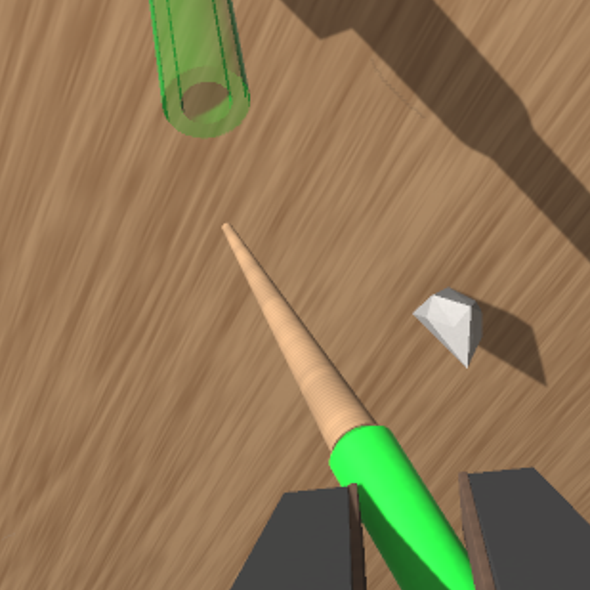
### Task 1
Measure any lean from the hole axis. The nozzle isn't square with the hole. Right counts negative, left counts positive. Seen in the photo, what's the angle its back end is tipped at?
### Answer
-15.9°
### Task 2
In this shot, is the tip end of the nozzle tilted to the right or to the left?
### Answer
It's tilted to the left.
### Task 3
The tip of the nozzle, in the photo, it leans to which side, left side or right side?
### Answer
left
